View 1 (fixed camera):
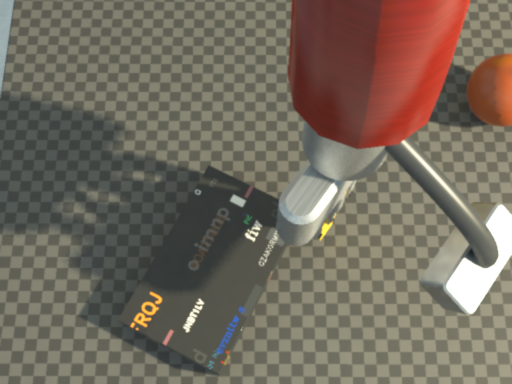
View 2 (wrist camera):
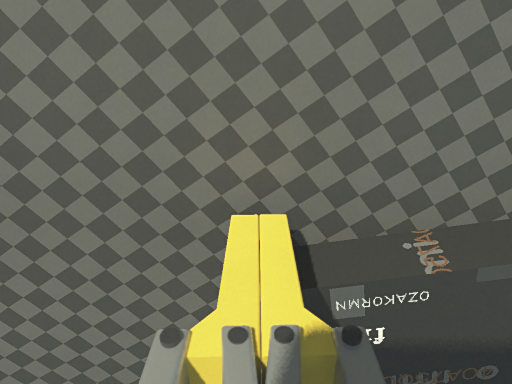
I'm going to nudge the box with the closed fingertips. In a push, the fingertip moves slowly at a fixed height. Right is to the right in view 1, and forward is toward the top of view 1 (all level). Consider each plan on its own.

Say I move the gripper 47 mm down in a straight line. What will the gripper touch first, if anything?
The table

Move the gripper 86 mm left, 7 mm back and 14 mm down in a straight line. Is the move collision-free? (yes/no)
no

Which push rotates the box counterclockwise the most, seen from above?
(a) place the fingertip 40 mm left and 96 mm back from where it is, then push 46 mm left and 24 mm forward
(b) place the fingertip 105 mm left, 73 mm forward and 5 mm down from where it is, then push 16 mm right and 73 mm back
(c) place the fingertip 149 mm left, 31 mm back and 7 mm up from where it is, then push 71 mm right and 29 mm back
(c)

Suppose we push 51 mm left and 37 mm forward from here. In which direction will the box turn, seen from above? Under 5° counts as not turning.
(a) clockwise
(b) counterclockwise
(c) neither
b
